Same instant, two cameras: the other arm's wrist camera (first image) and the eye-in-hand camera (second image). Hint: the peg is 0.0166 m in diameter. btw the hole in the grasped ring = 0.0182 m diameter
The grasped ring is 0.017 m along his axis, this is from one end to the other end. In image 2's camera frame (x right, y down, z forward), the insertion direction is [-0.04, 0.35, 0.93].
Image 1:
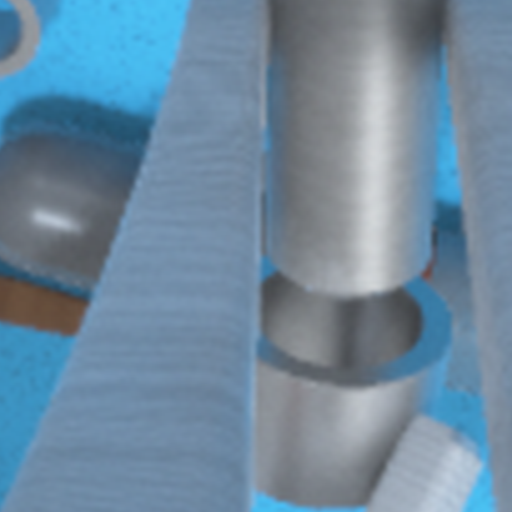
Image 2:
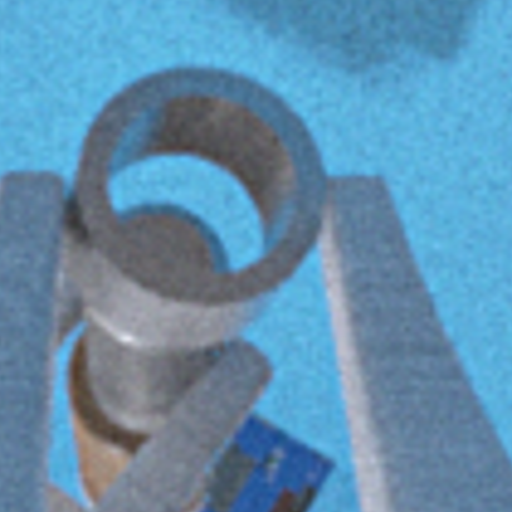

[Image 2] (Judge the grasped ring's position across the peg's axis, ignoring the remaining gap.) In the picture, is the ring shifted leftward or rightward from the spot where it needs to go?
It's shifted rightward.
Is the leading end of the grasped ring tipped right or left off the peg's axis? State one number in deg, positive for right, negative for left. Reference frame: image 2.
-7
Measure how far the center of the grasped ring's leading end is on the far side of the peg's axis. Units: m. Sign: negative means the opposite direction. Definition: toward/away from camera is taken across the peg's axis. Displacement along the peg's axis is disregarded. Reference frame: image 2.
+0.0014
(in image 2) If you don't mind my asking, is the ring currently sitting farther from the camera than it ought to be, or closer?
farther
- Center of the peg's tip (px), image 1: (348, 265)
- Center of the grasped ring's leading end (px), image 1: (337, 312)
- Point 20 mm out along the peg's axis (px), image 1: (344, 421)
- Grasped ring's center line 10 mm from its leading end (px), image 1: (326, 384)
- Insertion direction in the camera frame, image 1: [0.03, -0.92, -0.40]
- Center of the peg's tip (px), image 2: (155, 268)
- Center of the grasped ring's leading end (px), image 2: (176, 236)
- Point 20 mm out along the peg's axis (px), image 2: (158, 208)
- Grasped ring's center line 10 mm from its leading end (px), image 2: (191, 206)
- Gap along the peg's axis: 0.0073 m
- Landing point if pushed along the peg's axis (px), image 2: (175, 257)
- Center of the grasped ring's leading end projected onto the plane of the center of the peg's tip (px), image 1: (339, 253)
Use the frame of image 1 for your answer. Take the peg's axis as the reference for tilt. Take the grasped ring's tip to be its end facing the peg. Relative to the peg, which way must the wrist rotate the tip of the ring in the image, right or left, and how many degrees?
Left, 6 degrees
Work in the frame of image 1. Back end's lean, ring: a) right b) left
b
